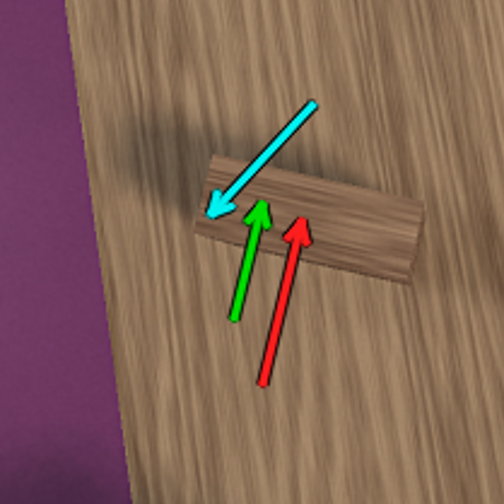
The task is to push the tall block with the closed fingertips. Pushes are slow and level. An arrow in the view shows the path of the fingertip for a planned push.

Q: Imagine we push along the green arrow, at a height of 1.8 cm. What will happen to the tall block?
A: It slides, and turns clockwise by about 20° (seen from above).
